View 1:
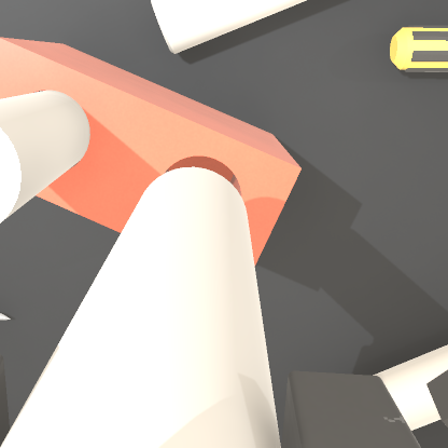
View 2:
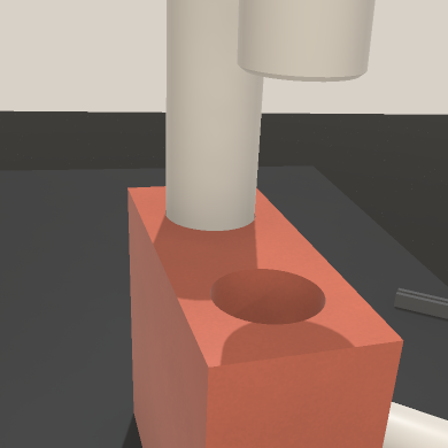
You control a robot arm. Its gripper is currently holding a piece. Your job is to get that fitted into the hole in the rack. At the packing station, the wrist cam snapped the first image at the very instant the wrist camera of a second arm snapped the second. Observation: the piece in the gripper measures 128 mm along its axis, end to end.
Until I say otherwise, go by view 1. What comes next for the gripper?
Move the piece 1 mm right and 5 mm down in the image. Then guide it straight in.
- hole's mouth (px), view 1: [198, 198]
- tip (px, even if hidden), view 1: [191, 220]
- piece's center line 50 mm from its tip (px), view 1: [175, 307]
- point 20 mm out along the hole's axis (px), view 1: [197, 214]
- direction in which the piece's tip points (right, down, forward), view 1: [0.12, -0.17, 0.98]
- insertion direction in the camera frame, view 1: [0.10, -0.16, 0.98]
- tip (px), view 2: [301, 71]
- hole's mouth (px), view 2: [267, 294]
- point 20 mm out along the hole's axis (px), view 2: [274, 209]
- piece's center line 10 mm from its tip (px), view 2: [305, 16]
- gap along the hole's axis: 47 mm
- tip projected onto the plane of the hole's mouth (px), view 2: [281, 286]
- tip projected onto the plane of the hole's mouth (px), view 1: [195, 181]
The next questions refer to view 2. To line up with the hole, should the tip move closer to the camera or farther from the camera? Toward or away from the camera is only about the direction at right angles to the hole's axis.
closer
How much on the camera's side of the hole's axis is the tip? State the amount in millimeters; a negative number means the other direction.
-4
